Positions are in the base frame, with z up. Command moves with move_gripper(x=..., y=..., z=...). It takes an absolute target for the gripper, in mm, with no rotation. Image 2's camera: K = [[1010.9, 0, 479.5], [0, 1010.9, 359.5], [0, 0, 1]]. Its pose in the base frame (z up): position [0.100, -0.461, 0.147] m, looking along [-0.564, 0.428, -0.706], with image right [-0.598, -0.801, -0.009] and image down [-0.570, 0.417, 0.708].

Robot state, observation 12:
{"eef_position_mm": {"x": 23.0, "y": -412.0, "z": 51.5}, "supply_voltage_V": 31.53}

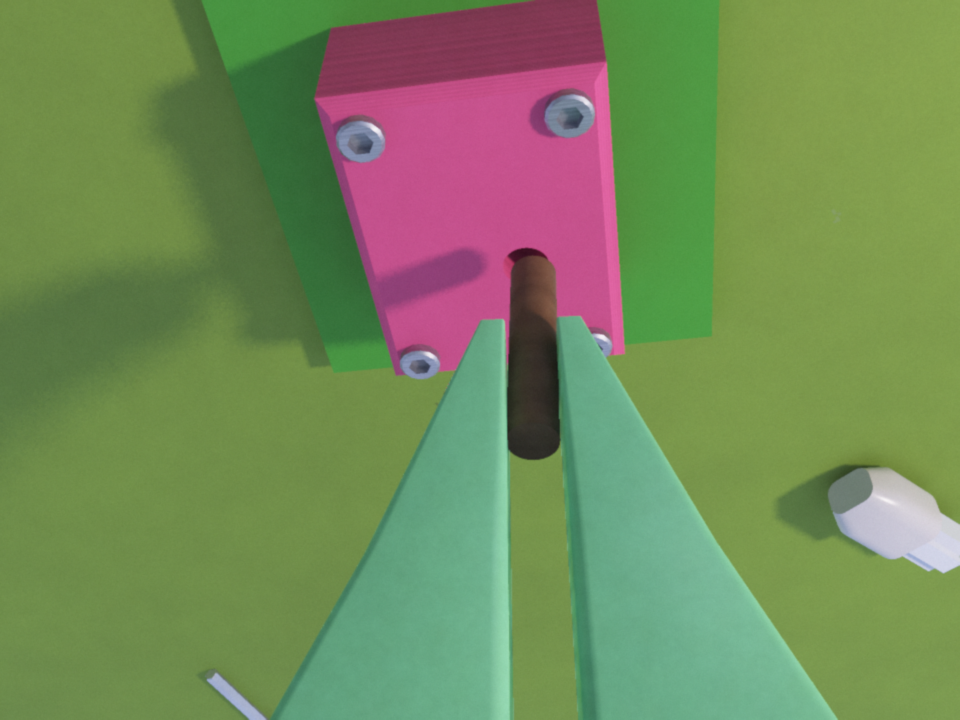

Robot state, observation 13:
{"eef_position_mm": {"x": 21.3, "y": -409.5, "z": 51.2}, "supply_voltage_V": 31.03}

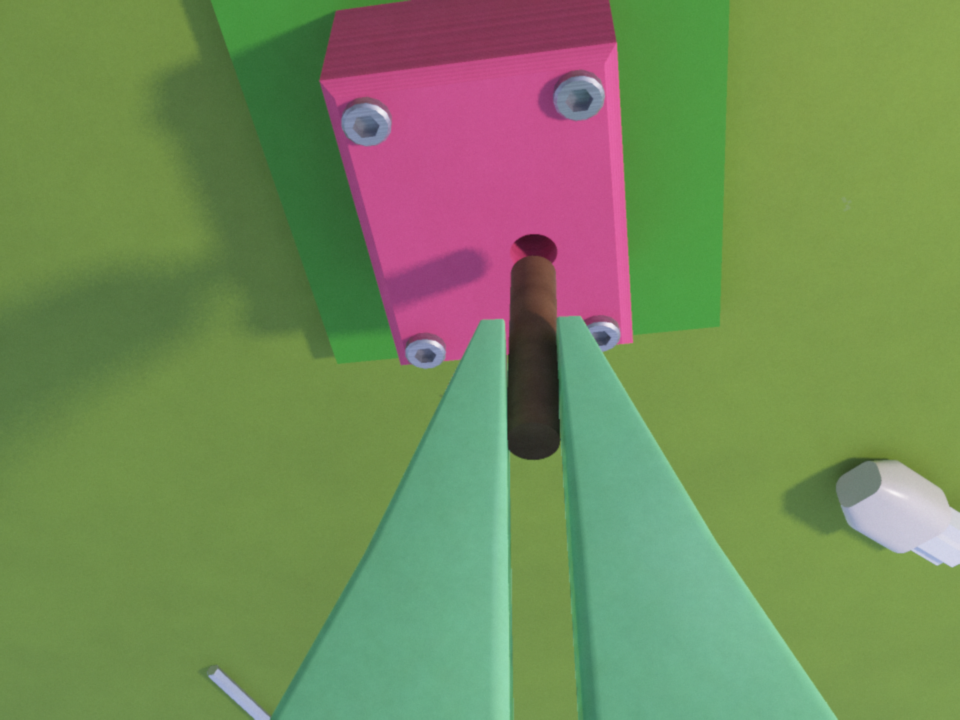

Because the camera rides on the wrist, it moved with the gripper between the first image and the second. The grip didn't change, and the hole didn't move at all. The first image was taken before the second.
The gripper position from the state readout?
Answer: {"x": 21.3, "y": -409.5, "z": 51.2}

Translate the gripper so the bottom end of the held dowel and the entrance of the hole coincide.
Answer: move_gripper(x=19.1, y=-408.3, z=43.3)

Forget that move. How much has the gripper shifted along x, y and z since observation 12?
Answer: {"x": -1.7, "y": 2.5, "z": -0.3}
